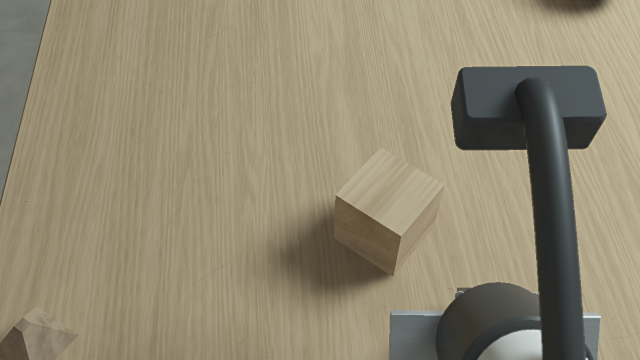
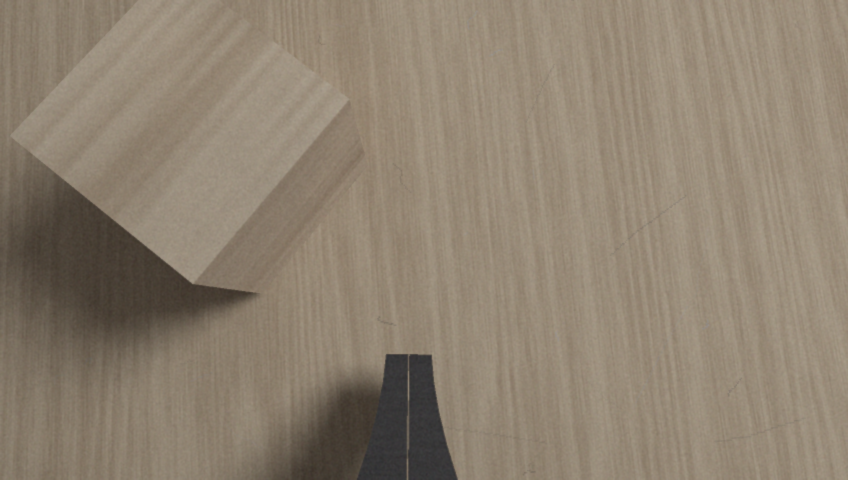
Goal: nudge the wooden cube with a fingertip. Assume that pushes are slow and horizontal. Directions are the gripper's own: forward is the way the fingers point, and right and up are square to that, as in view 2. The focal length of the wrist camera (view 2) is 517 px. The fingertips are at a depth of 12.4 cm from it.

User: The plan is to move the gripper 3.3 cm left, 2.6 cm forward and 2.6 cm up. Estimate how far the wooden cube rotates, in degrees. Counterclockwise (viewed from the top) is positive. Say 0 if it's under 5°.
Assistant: 0
